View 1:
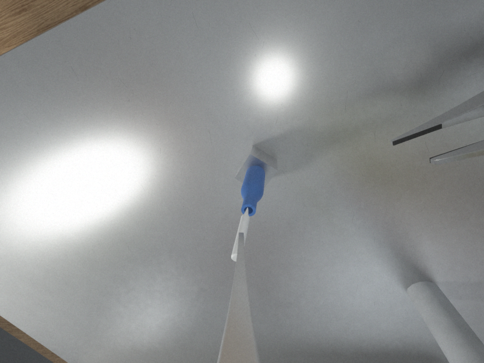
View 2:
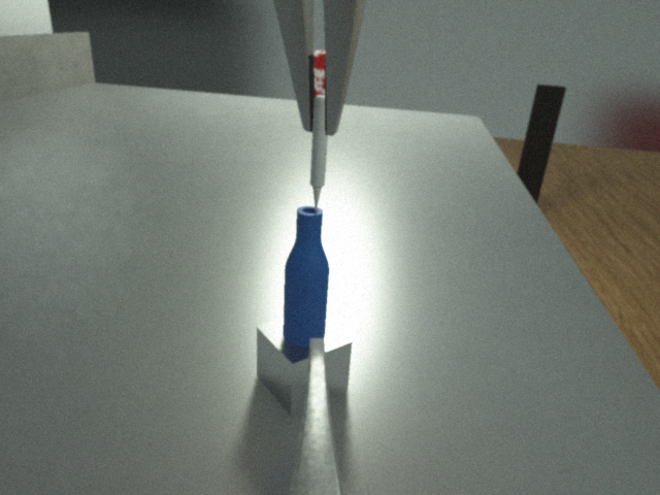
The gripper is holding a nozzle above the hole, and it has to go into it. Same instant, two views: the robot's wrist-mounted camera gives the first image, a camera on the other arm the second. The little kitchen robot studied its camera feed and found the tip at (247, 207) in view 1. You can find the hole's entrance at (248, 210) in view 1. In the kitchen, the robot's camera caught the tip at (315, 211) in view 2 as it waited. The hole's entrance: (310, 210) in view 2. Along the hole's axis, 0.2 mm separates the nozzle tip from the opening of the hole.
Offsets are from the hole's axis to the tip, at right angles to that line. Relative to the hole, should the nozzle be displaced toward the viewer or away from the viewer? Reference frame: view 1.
Away from the viewer
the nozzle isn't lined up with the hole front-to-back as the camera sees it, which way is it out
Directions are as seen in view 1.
forward, toward the camera
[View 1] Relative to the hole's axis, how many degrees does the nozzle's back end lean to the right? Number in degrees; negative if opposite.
-1
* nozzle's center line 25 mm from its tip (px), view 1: (244, 223)
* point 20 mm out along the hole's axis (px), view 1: (246, 222)
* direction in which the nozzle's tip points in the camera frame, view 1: [0.13, -0.46, 0.88]
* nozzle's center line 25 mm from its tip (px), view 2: (318, 169)
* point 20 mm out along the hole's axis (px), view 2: (311, 177)
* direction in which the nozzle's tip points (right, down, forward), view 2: [-0.07, 0.91, 0.42]
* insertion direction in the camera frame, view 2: [-0.06, 0.90, 0.43]
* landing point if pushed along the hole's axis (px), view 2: (315, 211)
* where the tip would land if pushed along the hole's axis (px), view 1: (247, 207)
